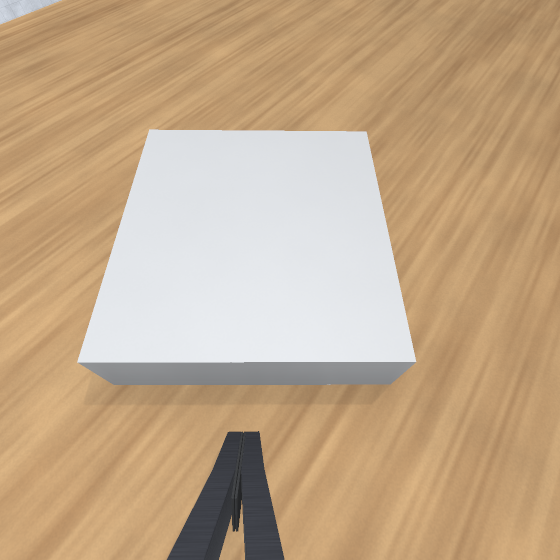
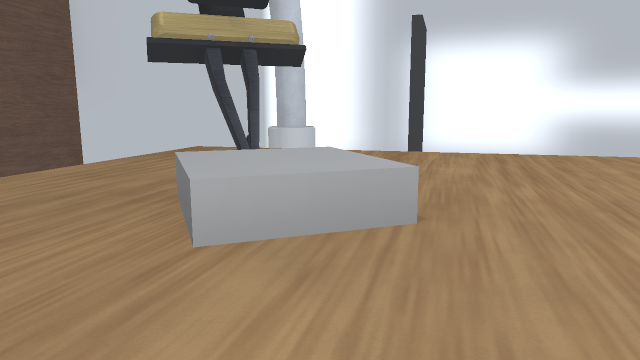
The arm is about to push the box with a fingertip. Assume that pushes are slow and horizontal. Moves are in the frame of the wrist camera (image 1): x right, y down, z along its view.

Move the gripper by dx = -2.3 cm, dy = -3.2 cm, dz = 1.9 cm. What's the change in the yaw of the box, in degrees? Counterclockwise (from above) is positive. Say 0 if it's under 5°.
-11

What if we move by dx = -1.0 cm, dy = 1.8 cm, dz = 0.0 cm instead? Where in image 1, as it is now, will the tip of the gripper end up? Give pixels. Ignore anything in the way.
[214, 499]
